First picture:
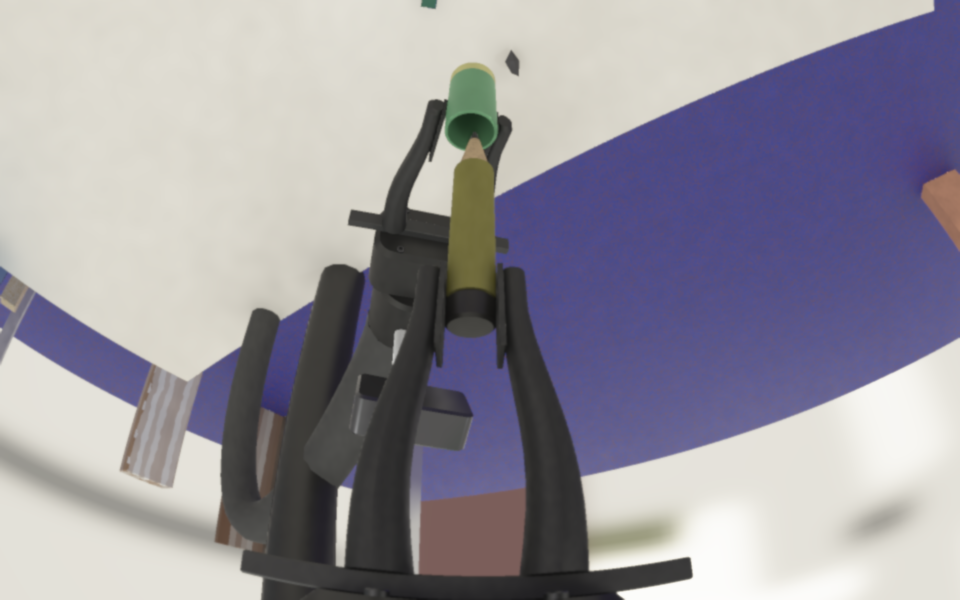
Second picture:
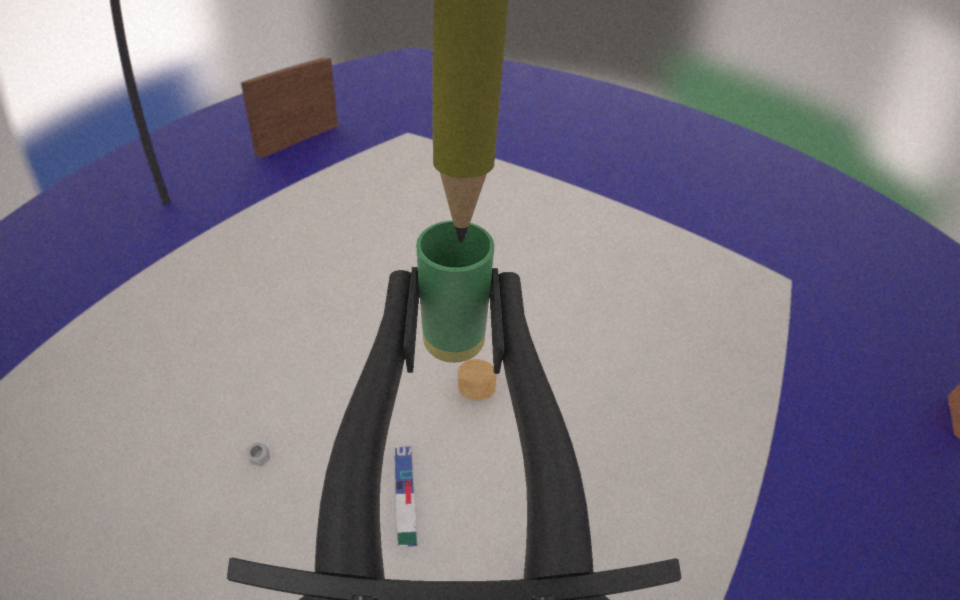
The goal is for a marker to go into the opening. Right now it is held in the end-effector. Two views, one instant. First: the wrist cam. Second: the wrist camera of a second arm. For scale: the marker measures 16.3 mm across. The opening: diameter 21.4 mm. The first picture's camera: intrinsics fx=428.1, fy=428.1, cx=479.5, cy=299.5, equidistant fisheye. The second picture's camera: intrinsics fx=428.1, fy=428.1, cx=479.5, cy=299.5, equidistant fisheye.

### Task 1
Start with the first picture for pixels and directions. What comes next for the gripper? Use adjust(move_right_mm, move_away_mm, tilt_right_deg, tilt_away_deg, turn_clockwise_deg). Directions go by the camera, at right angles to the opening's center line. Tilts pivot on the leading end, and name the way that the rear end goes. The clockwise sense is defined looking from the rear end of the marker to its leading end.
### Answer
adjust(-1.8, 0.0, 0, 0, 0)
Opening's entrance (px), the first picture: (470, 132)
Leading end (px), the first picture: (474, 133)
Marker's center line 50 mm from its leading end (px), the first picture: (472, 212)
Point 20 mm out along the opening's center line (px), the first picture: (469, 159)
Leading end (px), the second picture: (461, 240)
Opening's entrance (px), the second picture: (455, 243)
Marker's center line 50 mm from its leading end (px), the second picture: (466, 83)
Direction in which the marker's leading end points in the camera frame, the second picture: [-0.05, 0.67, 0.74]
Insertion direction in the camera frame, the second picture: [-0.05, 0.67, 0.74]
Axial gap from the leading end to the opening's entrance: 0.7 mm
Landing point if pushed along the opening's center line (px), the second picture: (460, 242)
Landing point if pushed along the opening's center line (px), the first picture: (474, 132)
